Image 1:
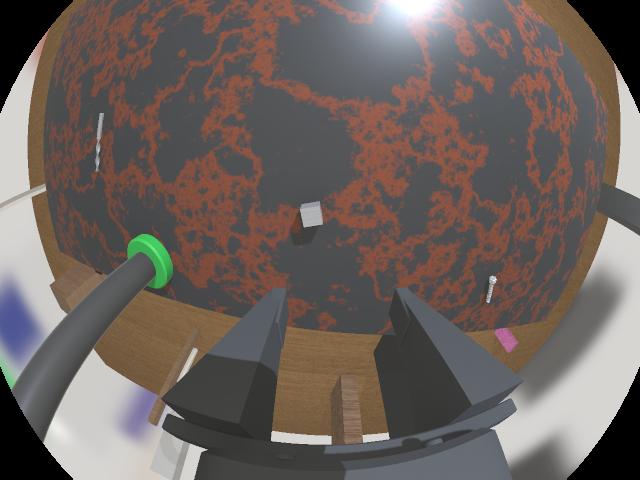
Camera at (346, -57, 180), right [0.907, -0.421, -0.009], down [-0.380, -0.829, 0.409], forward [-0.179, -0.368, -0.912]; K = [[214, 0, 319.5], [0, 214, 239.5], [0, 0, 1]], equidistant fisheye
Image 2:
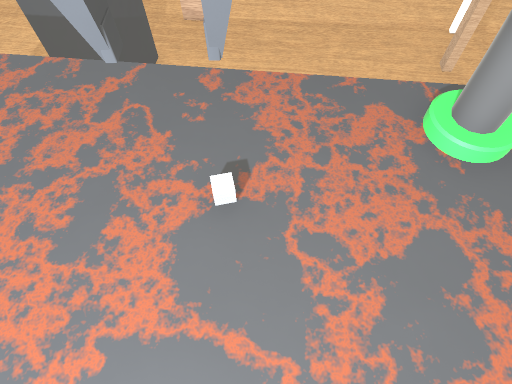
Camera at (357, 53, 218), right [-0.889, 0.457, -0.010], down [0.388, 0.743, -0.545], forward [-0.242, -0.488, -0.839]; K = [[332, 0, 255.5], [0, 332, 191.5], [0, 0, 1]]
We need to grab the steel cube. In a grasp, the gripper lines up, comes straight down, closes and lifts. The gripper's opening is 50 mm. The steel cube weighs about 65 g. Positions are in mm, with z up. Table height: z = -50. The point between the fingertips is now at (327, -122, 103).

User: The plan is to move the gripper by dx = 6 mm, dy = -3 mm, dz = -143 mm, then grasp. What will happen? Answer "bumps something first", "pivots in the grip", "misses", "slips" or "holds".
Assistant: bumps something first

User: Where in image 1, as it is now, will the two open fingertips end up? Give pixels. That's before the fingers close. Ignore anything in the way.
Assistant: (313, 212) and (359, 213)

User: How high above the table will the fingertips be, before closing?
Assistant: 10 mm
